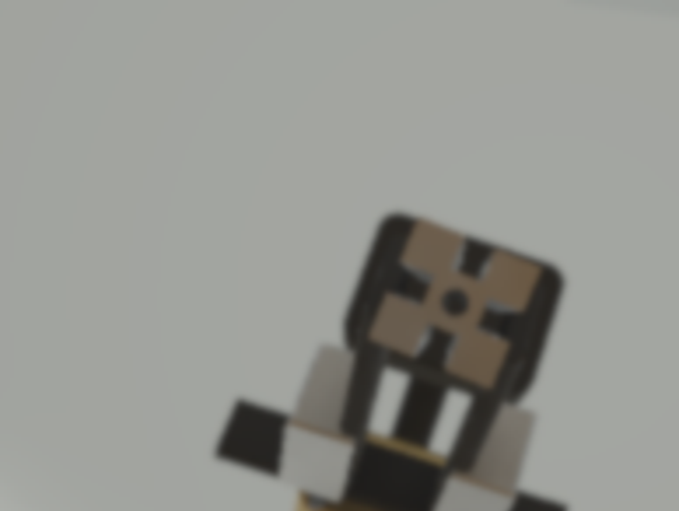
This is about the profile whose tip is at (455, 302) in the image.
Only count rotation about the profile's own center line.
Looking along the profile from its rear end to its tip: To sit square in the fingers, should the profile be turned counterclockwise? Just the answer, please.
No

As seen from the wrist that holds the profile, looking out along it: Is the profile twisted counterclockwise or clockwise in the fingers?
Counterclockwise
